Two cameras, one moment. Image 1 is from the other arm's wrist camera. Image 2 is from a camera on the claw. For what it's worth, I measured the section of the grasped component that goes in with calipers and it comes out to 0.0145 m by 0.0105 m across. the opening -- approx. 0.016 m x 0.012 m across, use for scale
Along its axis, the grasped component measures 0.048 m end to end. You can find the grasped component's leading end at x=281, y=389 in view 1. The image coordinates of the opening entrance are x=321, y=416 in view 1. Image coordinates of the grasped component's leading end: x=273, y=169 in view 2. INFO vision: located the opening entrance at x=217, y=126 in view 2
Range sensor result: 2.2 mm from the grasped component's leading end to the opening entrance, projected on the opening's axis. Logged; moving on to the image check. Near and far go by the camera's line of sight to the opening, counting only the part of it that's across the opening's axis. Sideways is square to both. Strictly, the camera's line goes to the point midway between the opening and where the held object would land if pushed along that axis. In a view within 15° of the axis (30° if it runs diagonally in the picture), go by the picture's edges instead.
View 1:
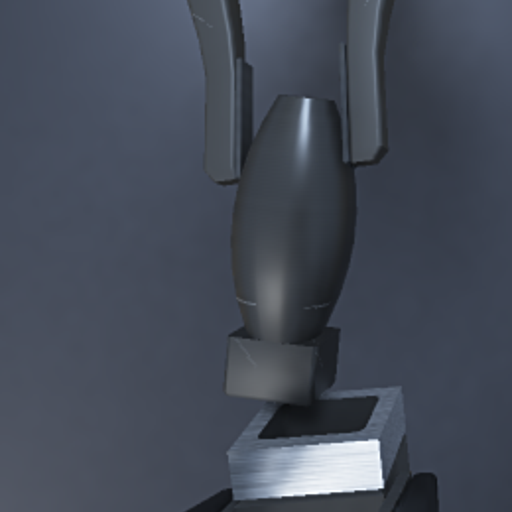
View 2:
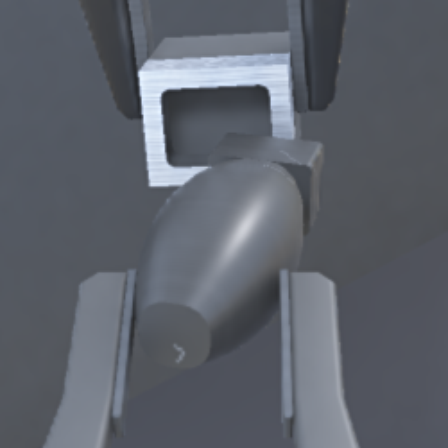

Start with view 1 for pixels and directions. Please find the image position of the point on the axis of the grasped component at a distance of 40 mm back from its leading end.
x=302, y=144
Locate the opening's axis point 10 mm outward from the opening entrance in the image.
x=314, y=354
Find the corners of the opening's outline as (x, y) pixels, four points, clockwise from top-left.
x=282, y=402, x=381, y=395, x=363, y=431, x=254, y=440
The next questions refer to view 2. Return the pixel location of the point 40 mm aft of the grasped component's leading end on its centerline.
x=194, y=301
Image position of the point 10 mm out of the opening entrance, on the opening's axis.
x=209, y=146
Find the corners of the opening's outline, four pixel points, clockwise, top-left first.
x=159, y=89, x=269, y=83, x=274, y=163, x=166, y=168
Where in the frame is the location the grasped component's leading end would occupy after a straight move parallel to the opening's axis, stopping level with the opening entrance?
x=274, y=164
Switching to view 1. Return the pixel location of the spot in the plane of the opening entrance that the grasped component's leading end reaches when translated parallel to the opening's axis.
x=282, y=402
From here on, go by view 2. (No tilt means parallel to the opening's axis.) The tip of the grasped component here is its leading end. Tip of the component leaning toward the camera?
Yes
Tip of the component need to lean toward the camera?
No
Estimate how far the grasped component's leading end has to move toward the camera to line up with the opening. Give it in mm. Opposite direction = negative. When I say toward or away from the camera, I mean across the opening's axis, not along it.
3
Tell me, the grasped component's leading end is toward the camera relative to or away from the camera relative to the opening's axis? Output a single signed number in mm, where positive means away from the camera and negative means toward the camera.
3
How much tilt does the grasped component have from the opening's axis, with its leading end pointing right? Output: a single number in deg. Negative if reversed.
8
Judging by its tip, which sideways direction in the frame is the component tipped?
Right
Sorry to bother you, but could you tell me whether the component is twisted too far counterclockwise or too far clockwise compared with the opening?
Clockwise
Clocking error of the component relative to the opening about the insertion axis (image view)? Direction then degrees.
CW 6 deg
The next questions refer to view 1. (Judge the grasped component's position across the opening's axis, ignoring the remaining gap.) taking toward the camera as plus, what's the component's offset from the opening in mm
-9 mm
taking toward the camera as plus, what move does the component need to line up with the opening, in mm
+9 mm
